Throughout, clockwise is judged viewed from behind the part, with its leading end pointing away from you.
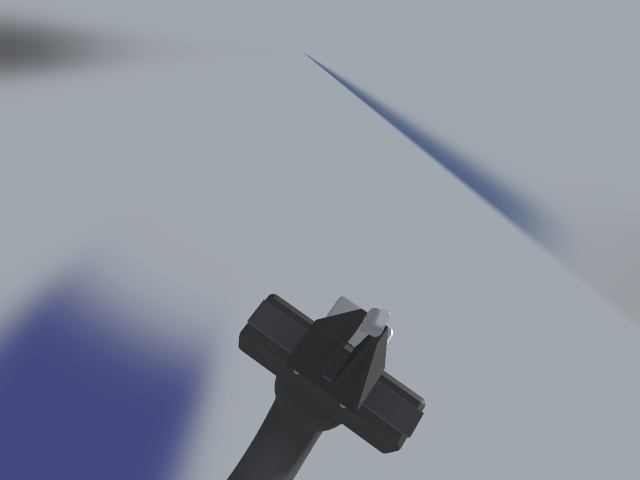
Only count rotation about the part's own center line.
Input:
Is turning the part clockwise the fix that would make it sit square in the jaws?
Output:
no
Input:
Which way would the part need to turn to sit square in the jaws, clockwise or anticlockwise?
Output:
anticlockwise
